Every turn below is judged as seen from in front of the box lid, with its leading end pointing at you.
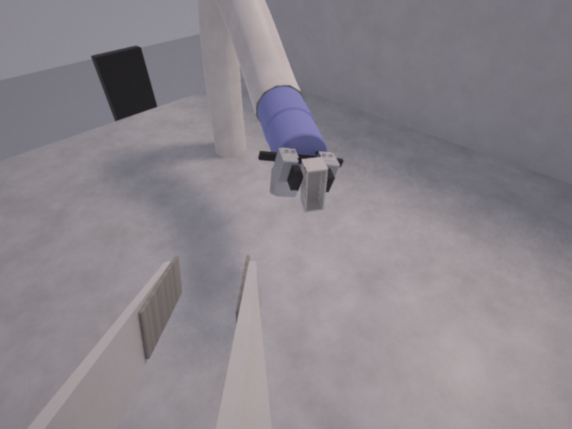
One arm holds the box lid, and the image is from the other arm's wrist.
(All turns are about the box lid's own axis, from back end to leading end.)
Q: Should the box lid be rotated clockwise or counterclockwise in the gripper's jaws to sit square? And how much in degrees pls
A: 15.1° clockwise
